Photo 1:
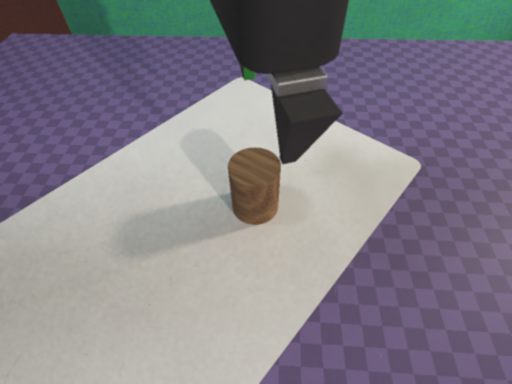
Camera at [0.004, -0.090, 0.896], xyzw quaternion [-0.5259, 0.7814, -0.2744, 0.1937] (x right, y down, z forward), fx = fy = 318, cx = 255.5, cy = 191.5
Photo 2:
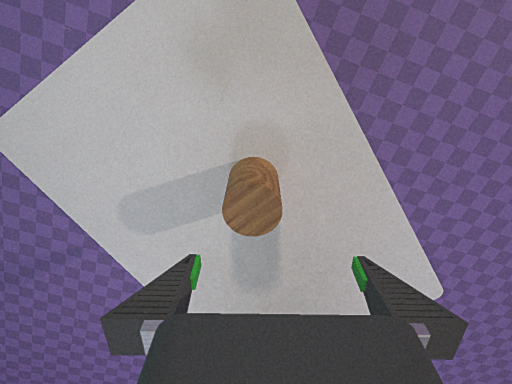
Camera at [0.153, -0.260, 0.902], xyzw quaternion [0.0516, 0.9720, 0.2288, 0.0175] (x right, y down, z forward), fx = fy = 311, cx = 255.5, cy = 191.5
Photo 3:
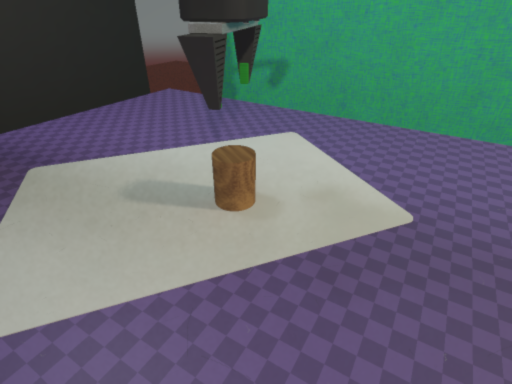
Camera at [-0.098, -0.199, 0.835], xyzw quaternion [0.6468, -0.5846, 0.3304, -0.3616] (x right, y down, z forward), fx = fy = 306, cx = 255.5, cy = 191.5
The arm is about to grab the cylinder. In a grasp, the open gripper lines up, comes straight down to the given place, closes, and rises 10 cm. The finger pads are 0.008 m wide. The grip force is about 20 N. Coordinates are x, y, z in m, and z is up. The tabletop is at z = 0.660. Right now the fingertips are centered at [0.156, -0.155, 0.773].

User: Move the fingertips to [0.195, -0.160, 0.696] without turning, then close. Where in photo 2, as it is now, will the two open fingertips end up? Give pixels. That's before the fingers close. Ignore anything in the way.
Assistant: [164, 192] and [270, 193]

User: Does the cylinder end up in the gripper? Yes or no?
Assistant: No
